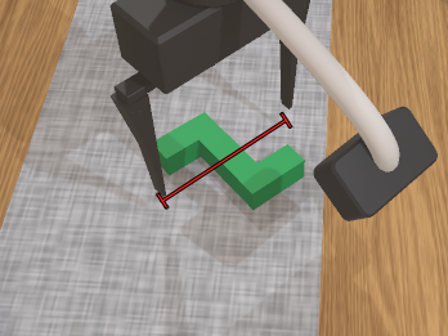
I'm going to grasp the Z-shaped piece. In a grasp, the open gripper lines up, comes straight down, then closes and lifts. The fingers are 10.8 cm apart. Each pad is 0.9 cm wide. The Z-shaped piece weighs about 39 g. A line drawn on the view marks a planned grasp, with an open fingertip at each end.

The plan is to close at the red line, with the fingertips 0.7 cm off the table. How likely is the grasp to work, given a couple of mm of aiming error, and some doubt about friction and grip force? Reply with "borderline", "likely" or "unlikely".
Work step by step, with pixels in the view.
Open fingertips: (162, 200) and (286, 120)
Way in: clear.
The fingers overlap it by 1.1 cm from their tips.
Width at the pads: 1.7 cm
Once gripped, the pads press on it head-on.
Weight: about 39 g
Center of mass: (228, 159), 0.2 cm horizontally from the middle of where it's gripped
The pads can hold that.
Answer: likely
